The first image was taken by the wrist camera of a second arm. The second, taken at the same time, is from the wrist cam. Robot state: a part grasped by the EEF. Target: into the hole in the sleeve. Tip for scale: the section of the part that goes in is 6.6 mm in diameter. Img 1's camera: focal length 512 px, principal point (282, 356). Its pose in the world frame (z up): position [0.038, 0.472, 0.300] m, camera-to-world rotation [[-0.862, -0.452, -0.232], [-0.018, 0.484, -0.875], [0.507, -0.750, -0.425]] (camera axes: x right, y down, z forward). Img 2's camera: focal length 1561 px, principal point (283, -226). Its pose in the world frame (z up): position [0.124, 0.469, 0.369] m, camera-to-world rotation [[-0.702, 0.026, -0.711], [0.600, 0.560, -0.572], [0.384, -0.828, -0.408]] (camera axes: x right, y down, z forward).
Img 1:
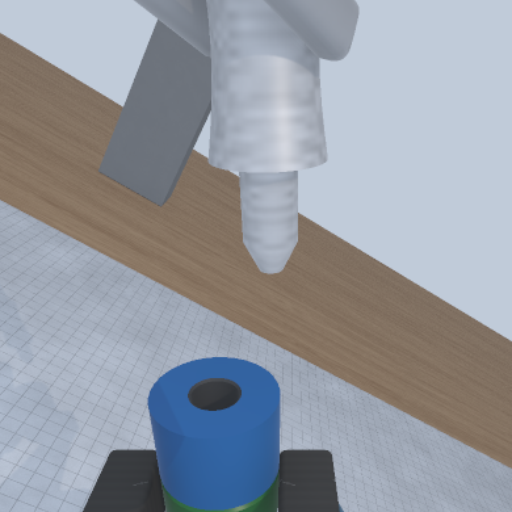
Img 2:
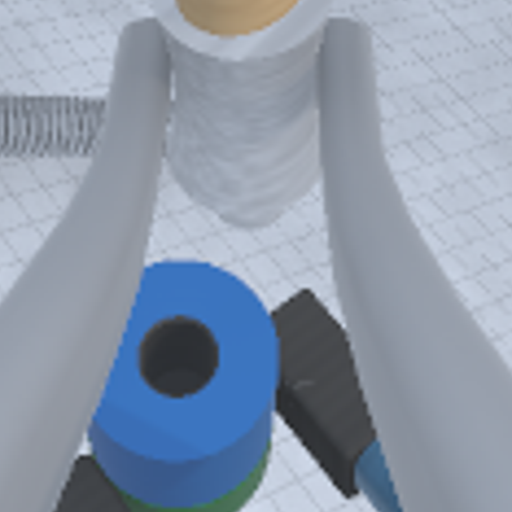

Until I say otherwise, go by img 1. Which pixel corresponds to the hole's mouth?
(214, 393)

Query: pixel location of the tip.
(271, 268)

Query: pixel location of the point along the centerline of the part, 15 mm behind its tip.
(267, 140)

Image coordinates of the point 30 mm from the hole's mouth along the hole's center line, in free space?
(198, 184)

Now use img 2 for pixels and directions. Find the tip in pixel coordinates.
(250, 213)

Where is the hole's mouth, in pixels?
(178, 356)

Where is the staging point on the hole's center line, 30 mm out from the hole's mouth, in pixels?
(173, 215)

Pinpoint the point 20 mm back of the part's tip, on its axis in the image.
(246, 98)

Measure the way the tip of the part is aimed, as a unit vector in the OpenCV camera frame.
[0.00, 0.66, 0.75]

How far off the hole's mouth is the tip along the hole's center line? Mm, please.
19.7 mm

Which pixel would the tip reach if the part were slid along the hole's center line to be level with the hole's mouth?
(246, 303)

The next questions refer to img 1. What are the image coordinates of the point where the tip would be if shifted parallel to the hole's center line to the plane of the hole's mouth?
(271, 393)

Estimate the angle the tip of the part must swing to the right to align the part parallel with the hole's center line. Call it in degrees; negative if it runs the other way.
-1

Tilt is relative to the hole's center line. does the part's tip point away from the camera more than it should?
no

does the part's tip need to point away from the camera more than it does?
yes

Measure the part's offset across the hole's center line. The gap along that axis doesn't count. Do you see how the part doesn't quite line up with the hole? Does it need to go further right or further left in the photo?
It needs to go further left.

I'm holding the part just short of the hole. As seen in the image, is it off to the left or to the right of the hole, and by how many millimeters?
To the right, 8.2 mm
